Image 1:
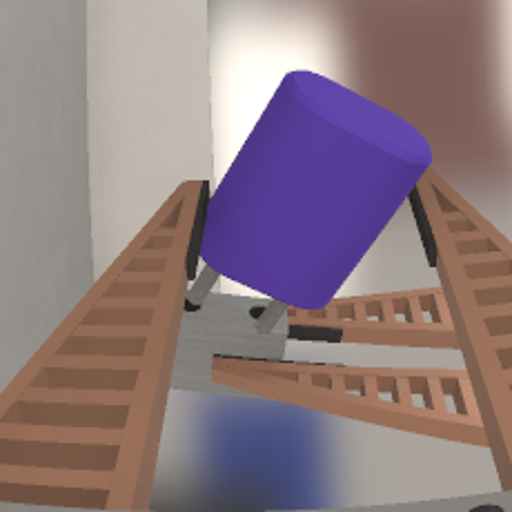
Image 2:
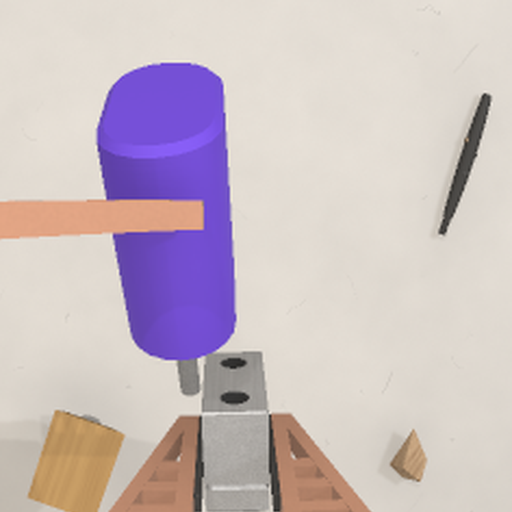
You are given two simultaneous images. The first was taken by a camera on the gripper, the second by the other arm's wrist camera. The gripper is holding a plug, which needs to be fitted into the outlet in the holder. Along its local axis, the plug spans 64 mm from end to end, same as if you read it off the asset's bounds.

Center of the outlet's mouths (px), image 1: [225, 308]
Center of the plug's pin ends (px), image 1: [227, 314]
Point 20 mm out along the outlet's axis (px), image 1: [232, 247]
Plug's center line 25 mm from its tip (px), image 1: [275, 244]
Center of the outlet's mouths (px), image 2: [234, 379]
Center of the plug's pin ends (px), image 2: [191, 359]
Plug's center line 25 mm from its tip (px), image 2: [181, 273]
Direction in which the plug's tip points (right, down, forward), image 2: [0.04, 0.75, 0.66]
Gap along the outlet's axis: 5.5 mm
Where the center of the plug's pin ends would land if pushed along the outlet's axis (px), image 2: [192, 381]
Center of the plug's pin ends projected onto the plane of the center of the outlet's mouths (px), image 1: [225, 331]

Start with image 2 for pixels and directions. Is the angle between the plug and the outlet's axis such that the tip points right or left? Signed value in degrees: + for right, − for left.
2

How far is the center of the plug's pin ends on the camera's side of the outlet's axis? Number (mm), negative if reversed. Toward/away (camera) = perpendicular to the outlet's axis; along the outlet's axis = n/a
0.4

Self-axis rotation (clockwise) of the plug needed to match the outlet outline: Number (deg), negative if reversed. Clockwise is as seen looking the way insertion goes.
0

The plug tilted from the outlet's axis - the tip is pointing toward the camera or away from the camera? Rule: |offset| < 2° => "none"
Away

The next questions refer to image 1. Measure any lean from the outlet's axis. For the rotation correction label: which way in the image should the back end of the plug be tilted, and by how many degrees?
Left, 21°

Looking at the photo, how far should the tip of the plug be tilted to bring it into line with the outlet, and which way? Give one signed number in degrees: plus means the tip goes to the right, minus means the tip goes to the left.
21°
